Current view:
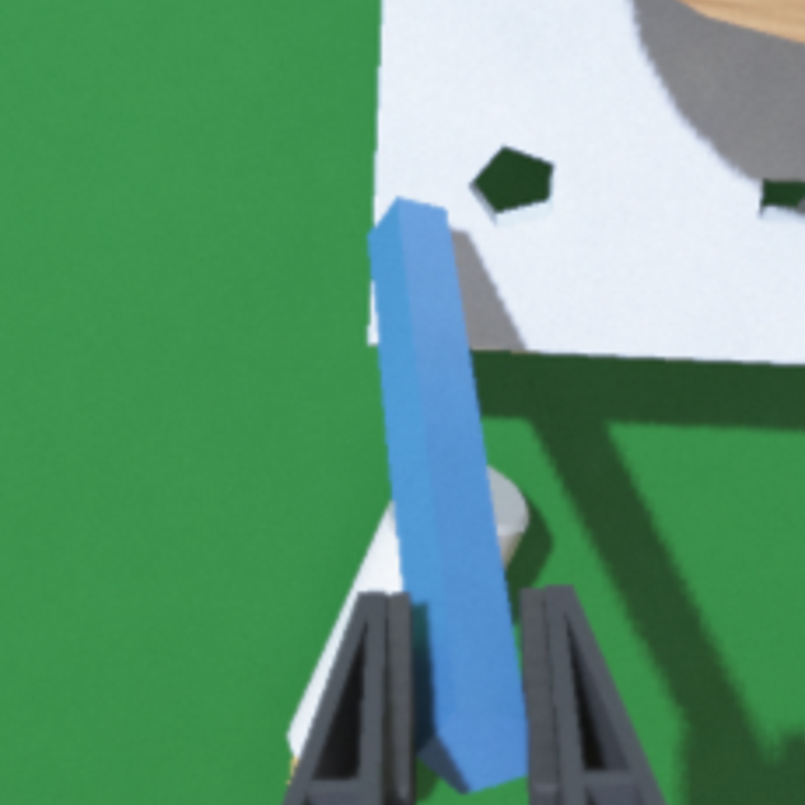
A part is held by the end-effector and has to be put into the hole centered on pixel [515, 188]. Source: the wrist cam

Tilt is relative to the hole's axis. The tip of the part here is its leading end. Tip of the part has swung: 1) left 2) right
1

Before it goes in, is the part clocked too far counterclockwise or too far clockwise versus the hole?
counterclockwise

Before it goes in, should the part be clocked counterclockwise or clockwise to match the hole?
clockwise

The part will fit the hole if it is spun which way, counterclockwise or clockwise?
clockwise

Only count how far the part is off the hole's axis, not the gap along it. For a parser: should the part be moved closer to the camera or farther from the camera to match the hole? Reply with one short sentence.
It should be moved closer to the camera.

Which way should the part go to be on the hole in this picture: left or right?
right

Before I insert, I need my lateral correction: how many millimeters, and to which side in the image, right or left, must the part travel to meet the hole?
12.2 mm, right

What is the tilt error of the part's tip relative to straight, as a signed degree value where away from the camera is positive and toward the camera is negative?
-4°

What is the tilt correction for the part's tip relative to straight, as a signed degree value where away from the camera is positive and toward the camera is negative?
+4°

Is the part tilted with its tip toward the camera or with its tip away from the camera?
It's tilted 4° with its tip toward the camera.
